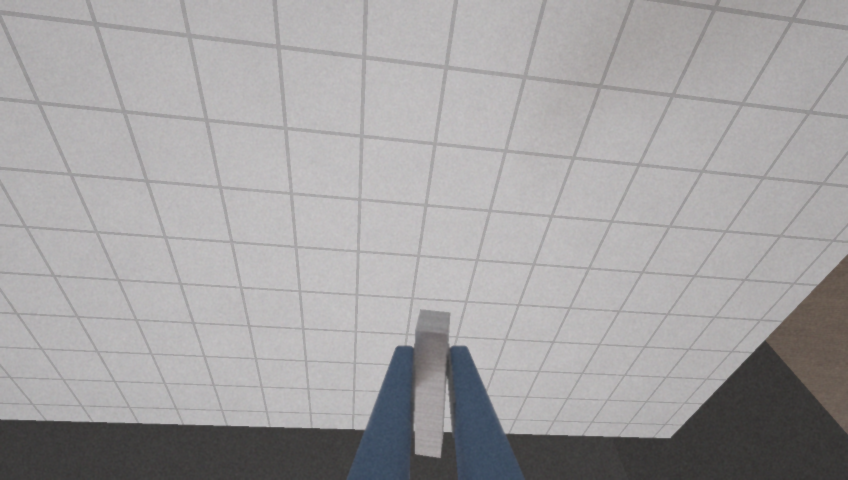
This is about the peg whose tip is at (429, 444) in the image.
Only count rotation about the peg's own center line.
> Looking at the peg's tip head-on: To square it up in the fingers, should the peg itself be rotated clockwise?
Yes

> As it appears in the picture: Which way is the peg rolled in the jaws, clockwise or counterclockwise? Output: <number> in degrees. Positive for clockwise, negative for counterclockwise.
8
